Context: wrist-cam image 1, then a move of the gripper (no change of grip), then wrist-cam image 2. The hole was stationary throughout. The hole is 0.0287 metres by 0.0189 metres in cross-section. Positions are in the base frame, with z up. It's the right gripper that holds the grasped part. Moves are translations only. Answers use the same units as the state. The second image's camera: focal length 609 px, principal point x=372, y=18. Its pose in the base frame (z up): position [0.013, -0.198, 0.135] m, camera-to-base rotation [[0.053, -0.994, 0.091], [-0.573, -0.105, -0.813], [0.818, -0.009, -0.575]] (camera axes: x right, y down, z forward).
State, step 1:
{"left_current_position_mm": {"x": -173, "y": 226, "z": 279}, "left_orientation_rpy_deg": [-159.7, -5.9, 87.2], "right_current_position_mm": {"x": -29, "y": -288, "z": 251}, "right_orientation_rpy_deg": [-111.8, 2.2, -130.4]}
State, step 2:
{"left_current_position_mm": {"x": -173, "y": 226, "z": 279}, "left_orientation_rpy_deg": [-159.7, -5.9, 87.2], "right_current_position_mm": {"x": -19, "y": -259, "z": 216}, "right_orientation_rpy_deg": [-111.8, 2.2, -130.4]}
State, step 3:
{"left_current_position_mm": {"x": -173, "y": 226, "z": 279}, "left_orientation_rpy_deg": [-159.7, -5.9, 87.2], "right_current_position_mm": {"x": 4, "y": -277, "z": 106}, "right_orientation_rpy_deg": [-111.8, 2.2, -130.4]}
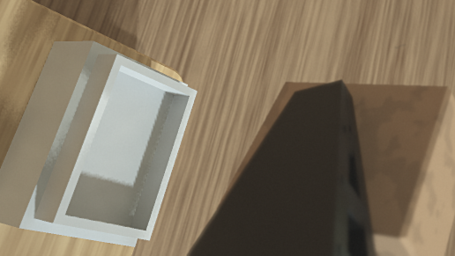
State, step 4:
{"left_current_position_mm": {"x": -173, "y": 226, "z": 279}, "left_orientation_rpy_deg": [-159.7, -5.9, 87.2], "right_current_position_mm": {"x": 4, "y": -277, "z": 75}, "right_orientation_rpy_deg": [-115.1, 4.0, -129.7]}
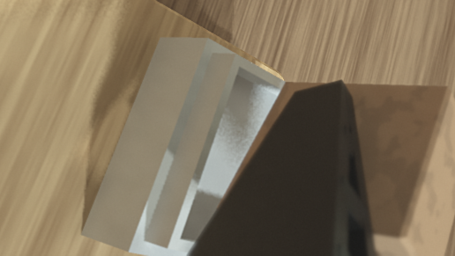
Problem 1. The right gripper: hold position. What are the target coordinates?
{"x": 4, "y": -277, "z": 75}
